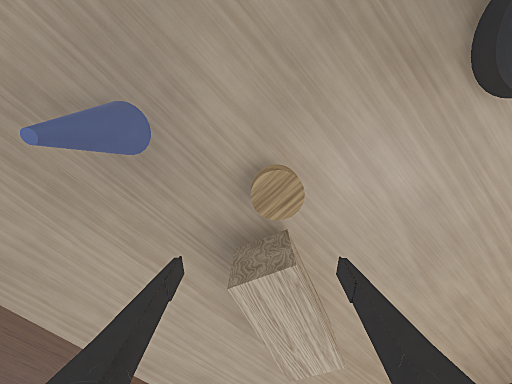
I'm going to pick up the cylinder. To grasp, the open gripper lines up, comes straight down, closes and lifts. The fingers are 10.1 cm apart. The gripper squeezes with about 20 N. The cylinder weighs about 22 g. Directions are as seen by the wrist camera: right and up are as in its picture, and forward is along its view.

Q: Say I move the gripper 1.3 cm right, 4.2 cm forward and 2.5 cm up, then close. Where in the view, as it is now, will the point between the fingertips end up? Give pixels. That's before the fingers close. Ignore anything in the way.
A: (273, 218)

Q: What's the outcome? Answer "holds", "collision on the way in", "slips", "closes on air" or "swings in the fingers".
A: closes on air
